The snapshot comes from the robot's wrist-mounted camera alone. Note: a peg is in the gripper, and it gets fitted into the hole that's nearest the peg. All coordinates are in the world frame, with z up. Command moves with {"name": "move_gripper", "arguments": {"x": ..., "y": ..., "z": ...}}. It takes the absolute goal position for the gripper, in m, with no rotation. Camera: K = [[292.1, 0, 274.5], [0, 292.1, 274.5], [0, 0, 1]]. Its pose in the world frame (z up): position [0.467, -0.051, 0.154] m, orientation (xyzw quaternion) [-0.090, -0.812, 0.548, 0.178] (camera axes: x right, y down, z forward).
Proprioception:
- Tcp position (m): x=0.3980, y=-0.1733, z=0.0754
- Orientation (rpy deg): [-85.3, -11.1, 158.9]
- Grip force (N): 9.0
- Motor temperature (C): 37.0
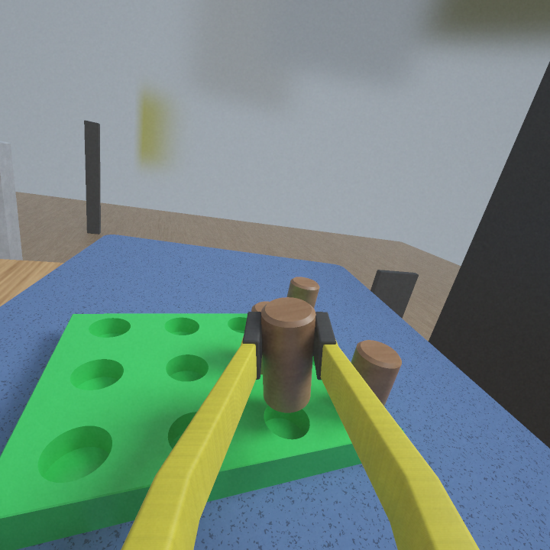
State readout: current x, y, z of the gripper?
x=0.3980, y=-0.1733, z=0.0754

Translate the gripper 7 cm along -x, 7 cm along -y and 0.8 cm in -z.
{"name": "move_gripper", "arguments": {"x": 0.3280, "y": -0.2433, "z": 0.0674}}
